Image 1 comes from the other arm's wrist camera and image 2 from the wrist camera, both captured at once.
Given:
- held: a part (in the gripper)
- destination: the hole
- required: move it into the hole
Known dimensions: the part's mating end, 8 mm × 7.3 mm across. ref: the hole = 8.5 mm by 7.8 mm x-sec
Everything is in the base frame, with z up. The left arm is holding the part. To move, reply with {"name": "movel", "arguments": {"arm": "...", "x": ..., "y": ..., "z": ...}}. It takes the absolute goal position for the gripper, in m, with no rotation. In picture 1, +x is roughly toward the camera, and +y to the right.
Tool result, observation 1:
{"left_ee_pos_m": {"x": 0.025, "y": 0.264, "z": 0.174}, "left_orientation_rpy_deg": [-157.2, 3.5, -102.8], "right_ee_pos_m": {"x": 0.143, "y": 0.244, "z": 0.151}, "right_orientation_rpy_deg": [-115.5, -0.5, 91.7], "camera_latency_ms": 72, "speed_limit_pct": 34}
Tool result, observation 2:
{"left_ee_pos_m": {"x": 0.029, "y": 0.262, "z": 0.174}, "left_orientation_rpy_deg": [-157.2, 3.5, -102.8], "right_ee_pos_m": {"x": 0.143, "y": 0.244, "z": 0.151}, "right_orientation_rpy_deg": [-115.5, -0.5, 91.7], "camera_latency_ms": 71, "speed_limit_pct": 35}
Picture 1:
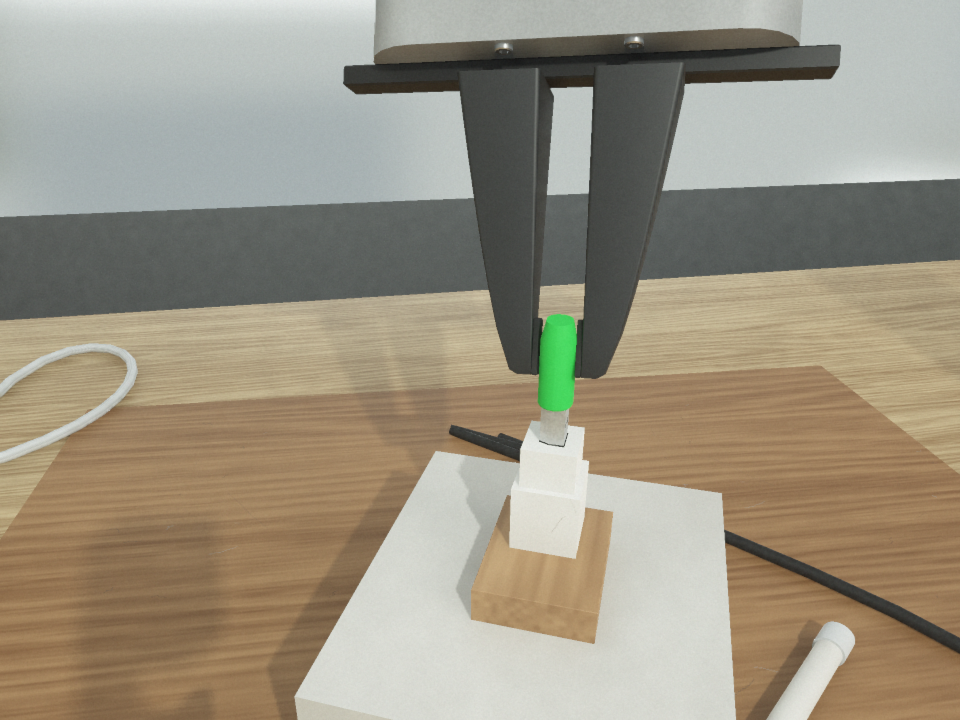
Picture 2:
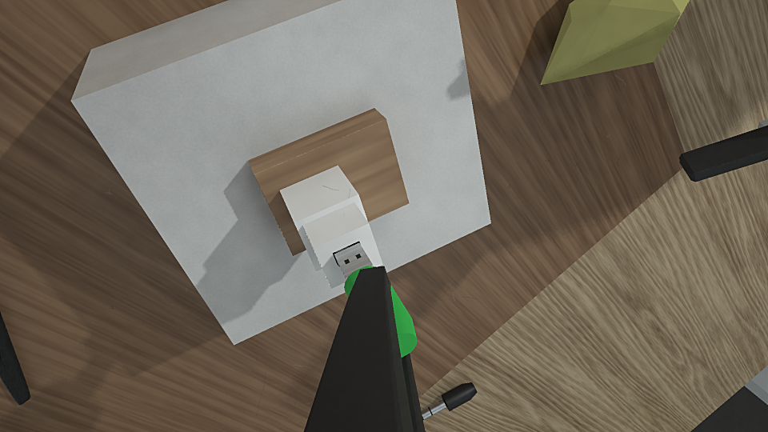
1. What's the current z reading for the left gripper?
0.174 m

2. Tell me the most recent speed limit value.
35%

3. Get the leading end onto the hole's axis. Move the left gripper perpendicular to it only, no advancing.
{"name": "movel", "arguments": {"arm": "left", "x": 0.029, "y": 0.262, "z": 0.174}}

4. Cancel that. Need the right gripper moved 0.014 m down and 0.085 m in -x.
{"name": "movel", "arguments": {"arm": "right", "x": 0.058, "y": 0.244, "z": 0.137}}
